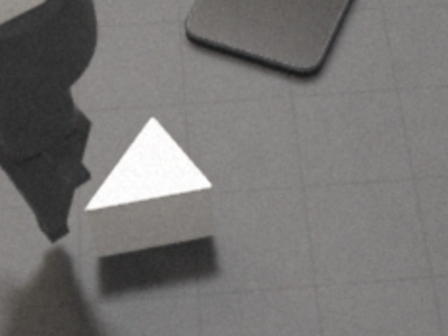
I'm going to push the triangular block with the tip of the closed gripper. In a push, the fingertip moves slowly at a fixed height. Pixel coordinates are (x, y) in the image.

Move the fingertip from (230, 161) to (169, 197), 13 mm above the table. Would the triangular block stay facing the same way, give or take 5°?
Yes.

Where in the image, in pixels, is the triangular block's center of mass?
(153, 196)
